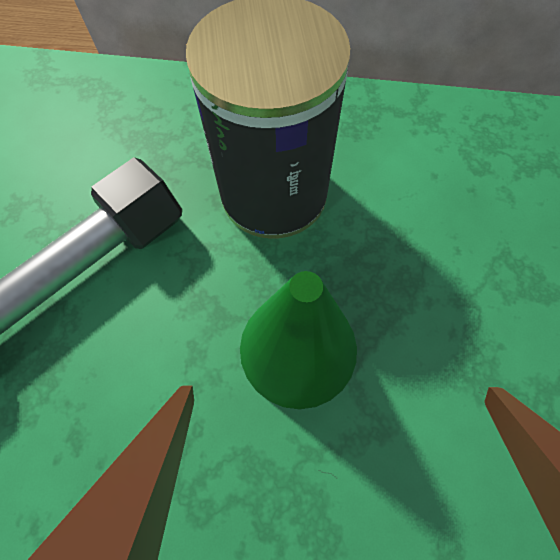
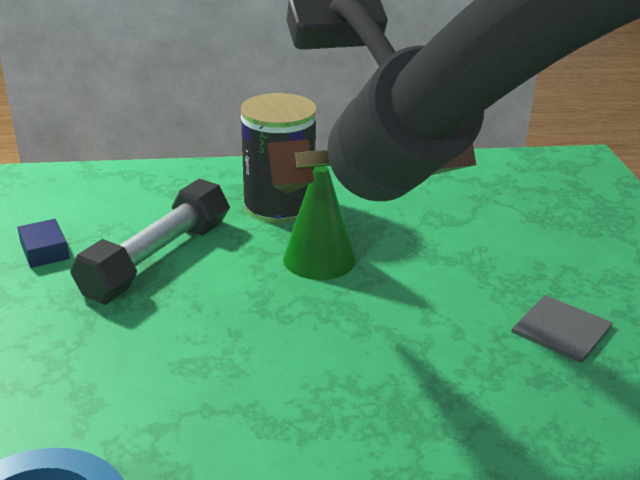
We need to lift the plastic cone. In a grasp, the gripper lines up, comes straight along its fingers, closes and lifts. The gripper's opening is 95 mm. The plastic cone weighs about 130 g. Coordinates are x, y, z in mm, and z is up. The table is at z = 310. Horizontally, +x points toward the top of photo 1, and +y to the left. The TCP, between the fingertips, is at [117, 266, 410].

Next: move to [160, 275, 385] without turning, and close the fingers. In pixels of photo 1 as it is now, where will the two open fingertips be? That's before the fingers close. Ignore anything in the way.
[191, 296] and [415, 297]

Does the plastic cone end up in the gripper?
Yes.

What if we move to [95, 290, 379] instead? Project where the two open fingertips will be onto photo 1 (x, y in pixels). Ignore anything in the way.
[141, 464] and [394, 466]

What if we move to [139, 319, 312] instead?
[139, 376] and [305, 377]

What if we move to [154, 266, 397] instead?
[206, 299] and [449, 300]

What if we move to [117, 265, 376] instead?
[213, 404] and [450, 406]

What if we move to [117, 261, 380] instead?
[220, 403] and [462, 404]

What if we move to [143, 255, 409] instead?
[231, 317] and [501, 318]

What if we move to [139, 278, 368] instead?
[189, 354] and [403, 355]

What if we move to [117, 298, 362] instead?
[143, 408] and [361, 409]
